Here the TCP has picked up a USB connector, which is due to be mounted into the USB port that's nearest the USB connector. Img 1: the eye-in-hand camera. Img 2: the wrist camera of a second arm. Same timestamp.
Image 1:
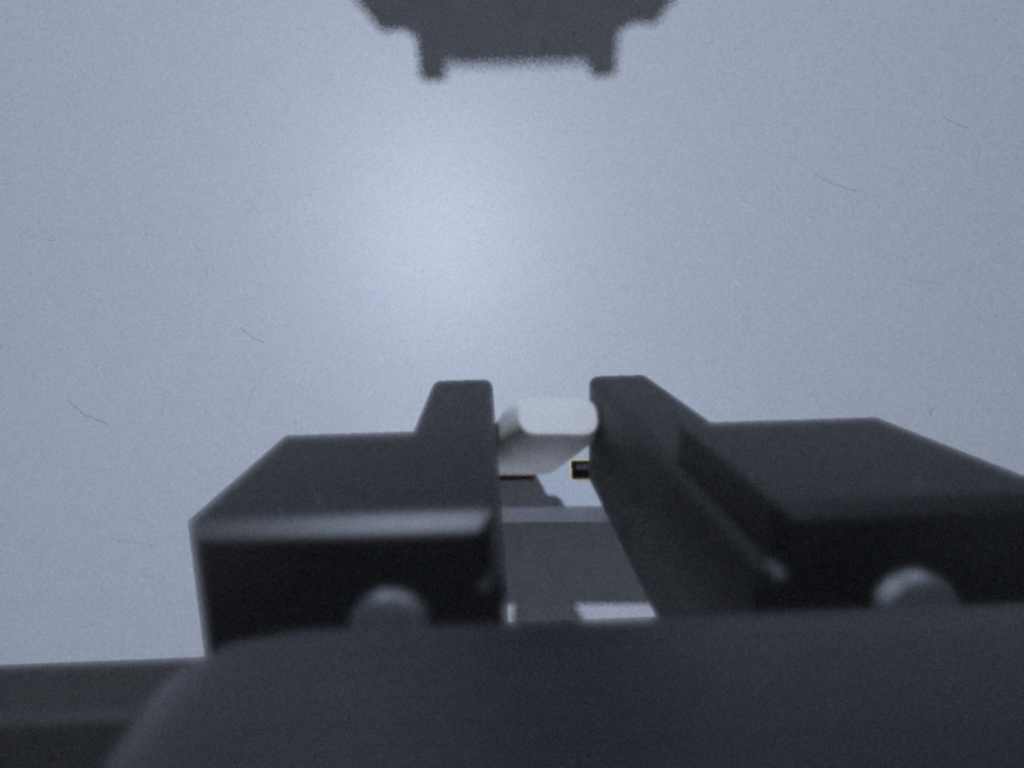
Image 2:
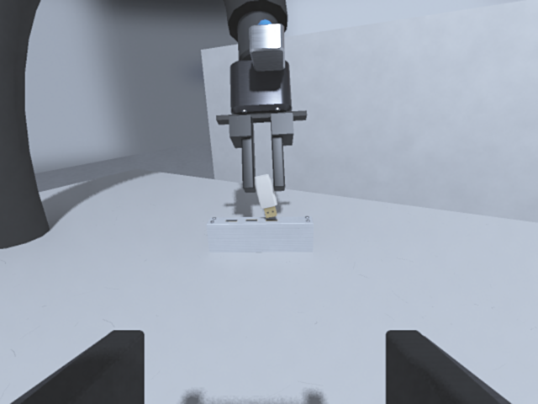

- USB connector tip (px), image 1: [509, 467]
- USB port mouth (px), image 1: [509, 470]
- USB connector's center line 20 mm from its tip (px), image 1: [527, 448]
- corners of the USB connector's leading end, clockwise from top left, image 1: [484, 457], [532, 457], [533, 476], [485, 476]
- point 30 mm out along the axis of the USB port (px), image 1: [509, 444]
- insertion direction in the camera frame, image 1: [0.01, 0.33, 0.94]
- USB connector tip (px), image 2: [271, 216]
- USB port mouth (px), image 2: [271, 220]
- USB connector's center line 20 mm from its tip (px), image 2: [267, 198]
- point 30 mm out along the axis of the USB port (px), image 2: [270, 193]
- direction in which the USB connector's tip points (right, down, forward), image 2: [0.22, 0.91, 0.35]
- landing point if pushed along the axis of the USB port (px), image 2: [271, 220]
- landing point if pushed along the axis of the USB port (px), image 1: [509, 470]

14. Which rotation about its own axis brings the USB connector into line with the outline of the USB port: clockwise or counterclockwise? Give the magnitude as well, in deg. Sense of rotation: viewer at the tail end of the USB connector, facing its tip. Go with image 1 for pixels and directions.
2° clockwise

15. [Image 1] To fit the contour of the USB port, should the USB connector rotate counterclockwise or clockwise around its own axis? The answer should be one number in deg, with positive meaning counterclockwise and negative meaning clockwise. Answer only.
-2

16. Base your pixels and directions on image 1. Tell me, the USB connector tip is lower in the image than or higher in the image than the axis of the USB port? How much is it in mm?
0.0 mm

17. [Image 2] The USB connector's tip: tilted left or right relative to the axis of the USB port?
right

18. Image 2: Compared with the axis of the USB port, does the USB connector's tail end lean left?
yes
